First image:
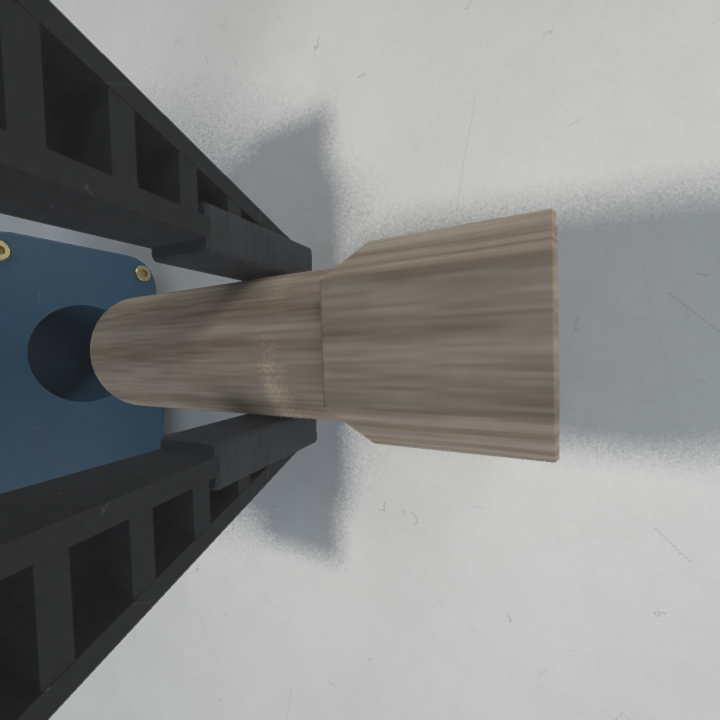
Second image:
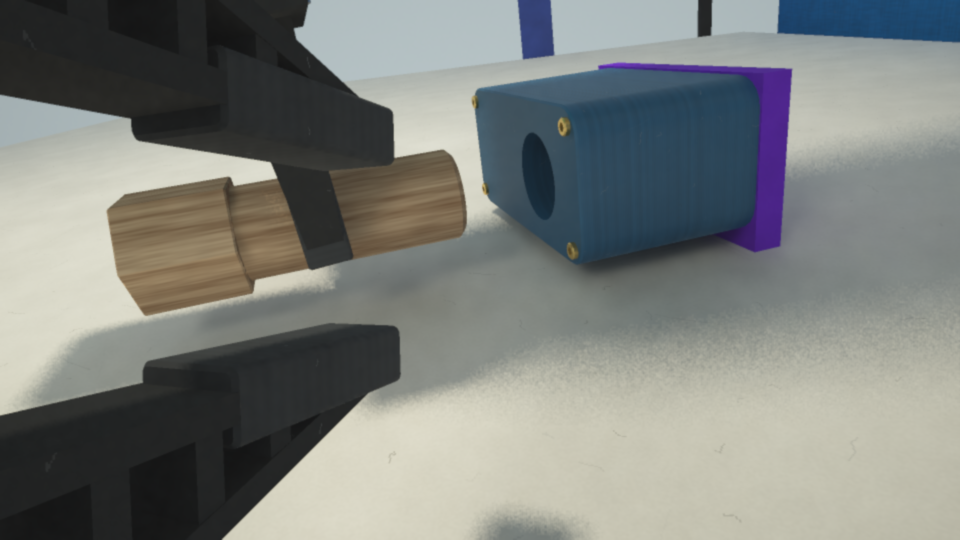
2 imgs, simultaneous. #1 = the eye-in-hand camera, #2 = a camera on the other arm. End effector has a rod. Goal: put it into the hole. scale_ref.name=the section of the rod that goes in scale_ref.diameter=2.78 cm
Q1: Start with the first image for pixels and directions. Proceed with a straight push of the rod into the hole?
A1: Yes. It's lined up and straight, so push it straight in.
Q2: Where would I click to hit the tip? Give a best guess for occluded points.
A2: x=145, y=351
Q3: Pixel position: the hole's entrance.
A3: x=88, y=353
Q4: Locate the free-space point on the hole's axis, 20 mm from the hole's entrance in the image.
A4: x=128, y=352
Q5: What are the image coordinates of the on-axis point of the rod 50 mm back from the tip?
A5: x=301, y=346
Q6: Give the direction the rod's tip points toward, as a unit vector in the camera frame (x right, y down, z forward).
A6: [-0.88, 0.01, 0.47]
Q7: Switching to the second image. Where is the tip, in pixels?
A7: x=455, y=192
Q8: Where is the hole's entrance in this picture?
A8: x=537, y=176
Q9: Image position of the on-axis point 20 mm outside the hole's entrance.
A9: x=478, y=188
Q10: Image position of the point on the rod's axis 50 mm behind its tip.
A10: x=293, y=224
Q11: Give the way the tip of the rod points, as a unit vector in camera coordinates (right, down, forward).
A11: [0.96, -0.21, 0.21]
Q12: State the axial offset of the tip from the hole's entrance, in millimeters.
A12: 27.5 mm
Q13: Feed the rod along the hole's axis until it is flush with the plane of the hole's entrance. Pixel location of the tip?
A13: x=537, y=177
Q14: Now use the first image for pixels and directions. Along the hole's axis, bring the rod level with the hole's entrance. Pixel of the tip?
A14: x=88, y=353
